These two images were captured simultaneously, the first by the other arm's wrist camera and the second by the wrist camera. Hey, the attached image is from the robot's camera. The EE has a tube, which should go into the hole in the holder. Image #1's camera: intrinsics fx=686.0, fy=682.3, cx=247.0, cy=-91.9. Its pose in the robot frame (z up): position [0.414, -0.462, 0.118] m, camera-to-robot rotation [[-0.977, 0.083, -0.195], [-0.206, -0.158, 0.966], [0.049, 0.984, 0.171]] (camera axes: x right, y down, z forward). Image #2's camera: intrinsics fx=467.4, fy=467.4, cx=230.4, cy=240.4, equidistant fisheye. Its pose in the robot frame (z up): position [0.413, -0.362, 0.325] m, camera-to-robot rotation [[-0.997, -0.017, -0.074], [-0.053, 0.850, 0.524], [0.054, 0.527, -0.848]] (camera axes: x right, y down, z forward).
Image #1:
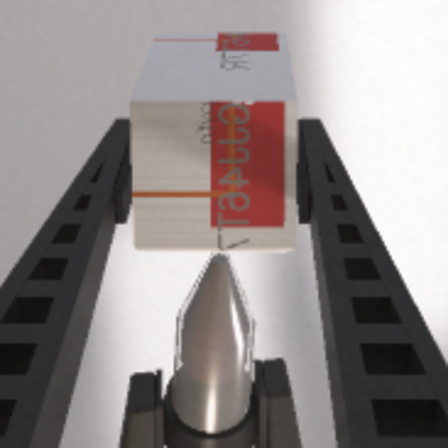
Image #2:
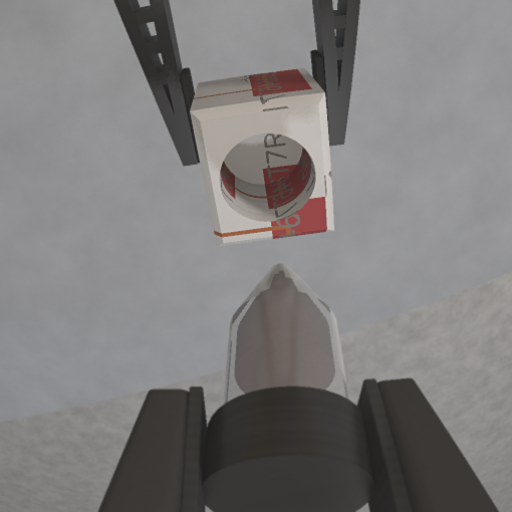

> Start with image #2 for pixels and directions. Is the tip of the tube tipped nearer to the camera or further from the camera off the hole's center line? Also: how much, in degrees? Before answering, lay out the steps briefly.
Tip at [280, 272]
50 mm back along its center line: [287, 470]
If it were straight, that would be at [308, 465]
The difference has a component of 2.9 px further from the camera
At about 3.18 px/mm, that's 2.9 / 3.18 = 0.9 mm
Its back end leans asin(0.9 / 50) = 1° that way, so its tip points nearer to the camera
So: 1° nearer

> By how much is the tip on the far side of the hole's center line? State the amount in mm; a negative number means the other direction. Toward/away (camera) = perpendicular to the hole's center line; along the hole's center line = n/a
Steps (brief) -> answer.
Image #2: tip at [280, 272], hole at [267, 179]
Image #1: tip at [220, 256], hole at [218, 202]
Let g be the gap along the axis, d the offset away from image #2's camera, and s the offset to the right in image #2
s ≈ -0.7 mm
In image #2 it looks 21.4 mm out along the axis: 0.42 g + 0.91 d + 0.01 s = 21.4
In image #1 it looks 13.3 mm out along the axis: 0.84 g - 0.54 d + 0.05 s = 13.3
Solving: g = 23.9 mm, d = 12.5 mm
So: 12.5
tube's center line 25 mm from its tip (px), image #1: [214, 338]
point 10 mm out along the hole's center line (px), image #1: [218, 239]
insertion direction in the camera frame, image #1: [0.00, -0.99, -0.16]
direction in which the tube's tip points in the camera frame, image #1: [0.06, -0.98, -0.18]
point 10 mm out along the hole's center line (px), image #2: [271, 196]
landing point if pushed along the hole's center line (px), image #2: [272, 221]
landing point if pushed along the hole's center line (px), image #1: [219, 173]

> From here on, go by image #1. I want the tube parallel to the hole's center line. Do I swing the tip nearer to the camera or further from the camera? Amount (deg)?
1° further
